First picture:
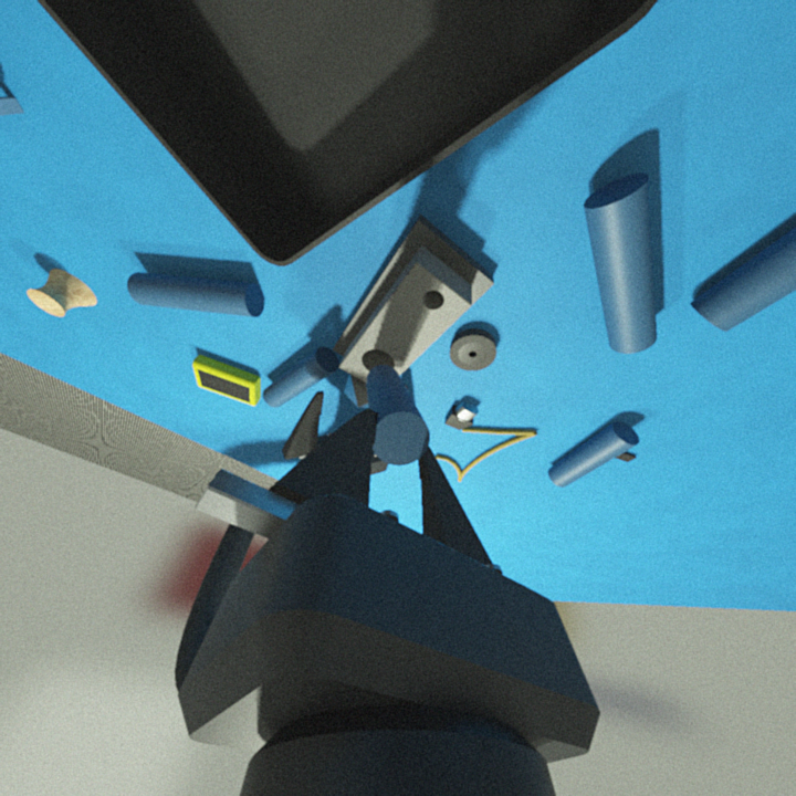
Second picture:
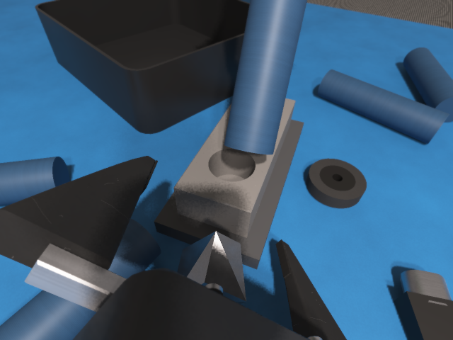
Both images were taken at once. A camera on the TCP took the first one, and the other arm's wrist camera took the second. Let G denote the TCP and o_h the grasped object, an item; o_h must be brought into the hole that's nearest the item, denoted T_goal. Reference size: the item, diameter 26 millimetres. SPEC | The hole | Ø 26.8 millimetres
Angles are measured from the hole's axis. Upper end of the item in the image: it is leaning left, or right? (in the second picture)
right
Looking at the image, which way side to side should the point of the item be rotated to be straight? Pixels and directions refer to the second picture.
Right
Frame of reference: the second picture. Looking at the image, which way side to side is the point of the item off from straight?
Left
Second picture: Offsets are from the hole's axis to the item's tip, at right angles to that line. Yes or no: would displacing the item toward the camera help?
No
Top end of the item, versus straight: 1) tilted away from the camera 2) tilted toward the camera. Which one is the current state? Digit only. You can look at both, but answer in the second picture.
1
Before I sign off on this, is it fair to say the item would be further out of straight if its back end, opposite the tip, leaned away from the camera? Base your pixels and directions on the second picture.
Yes
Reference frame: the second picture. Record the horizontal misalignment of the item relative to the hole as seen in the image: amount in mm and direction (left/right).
8.3 mm right
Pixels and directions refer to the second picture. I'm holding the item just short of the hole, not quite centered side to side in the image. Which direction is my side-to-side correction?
Leftward.
